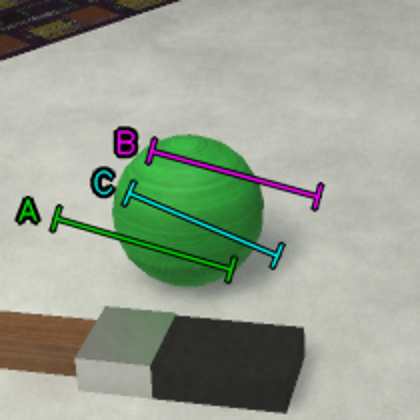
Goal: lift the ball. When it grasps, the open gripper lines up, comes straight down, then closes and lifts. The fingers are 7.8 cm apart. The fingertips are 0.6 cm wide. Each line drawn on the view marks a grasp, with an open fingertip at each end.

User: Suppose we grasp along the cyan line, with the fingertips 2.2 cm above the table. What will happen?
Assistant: It's held firmly, and lifts cleanly.
